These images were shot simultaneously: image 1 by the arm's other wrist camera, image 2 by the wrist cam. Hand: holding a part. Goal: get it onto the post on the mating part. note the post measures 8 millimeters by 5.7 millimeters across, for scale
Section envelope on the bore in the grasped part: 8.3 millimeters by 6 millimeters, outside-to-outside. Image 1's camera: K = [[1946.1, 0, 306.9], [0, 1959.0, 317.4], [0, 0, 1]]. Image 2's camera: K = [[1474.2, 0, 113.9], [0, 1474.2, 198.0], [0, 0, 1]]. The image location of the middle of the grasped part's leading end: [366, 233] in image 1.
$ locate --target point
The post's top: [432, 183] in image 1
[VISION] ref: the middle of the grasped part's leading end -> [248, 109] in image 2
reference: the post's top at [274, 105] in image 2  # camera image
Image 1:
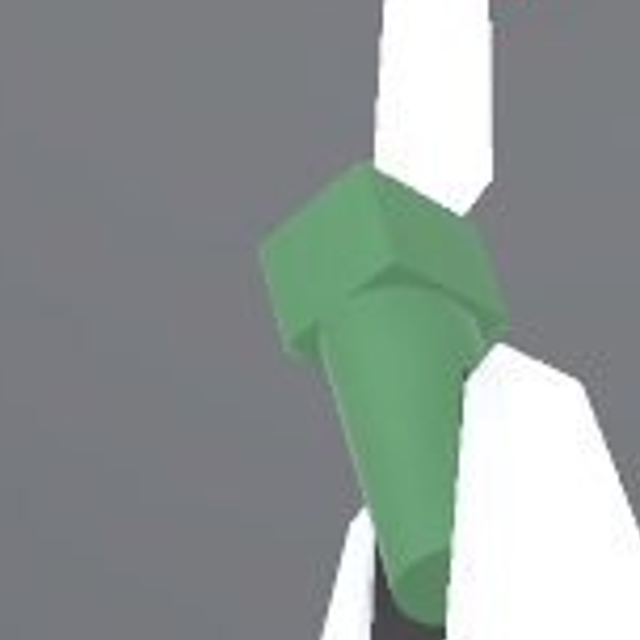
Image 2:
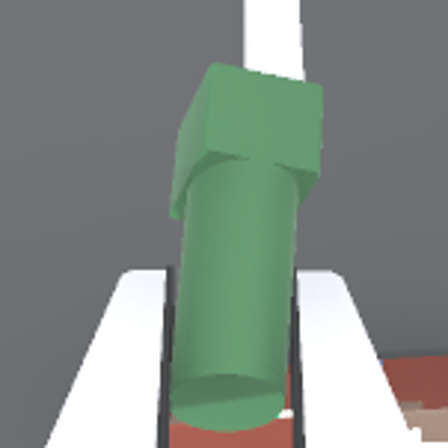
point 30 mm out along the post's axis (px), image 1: [425, 452]
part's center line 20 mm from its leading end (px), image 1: [436, 455]
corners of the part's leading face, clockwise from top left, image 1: [252, 244], [360, 155], [477, 222], [371, 303]
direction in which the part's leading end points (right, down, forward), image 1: [-0.22, -0.78, 0.59]
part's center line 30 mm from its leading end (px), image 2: [225, 399]
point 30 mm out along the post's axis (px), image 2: [281, 309]
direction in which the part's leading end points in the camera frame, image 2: [0.11, -0.86, 0.49]
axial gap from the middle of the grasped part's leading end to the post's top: 6 mm
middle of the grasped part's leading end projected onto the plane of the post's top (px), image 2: [248, 73]
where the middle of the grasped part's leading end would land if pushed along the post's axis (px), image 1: [369, 185]

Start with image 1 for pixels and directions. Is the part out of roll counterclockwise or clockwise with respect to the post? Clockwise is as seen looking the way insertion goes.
clockwise

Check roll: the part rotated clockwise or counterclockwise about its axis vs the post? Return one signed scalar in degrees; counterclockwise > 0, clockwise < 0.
-16

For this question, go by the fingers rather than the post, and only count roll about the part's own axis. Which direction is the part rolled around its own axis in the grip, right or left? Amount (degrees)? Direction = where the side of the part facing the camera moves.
right, 16°

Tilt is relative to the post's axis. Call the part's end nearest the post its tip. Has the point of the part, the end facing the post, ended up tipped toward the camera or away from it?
Toward the camera

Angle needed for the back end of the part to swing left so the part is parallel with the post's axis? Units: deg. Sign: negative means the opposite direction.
+16

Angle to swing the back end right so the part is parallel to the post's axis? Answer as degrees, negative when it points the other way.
-16

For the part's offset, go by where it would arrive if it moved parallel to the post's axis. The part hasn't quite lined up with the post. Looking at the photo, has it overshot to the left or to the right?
It has overshot to the left.

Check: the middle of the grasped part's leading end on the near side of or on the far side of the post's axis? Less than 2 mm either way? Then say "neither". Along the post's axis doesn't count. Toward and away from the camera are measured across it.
neither

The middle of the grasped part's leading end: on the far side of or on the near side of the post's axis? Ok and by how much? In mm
0 mm
